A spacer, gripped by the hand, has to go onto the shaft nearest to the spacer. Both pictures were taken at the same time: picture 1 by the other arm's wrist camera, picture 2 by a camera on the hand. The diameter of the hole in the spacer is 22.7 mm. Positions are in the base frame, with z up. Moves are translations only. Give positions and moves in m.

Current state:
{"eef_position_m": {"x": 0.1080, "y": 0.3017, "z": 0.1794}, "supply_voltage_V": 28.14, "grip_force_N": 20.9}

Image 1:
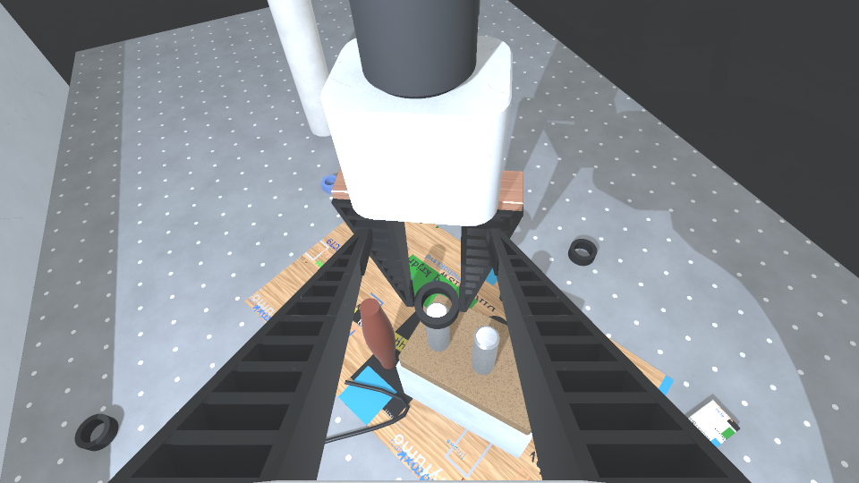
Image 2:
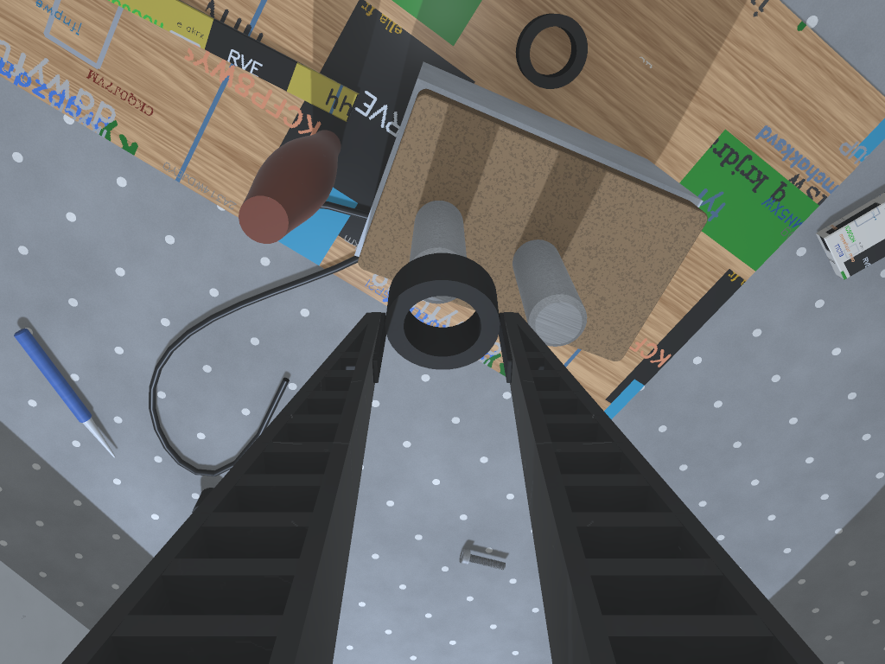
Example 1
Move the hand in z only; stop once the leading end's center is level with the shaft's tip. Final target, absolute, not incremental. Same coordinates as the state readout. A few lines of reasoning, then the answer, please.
Now at {"x": 0.1080, "y": 0.3017, "z": 0.1794}
Move by {"x": 0.0000, "y": 0.0000, "z": -0.0114}
x: 0.1080 + 0.0000 = 0.1080
y: 0.3017 + 0.0000 = 0.3017
z: 0.1794 - 0.0114 = 0.1680
Answer: {"x": 0.1080, "y": 0.3017, "z": 0.1680}

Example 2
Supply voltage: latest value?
28.14 V
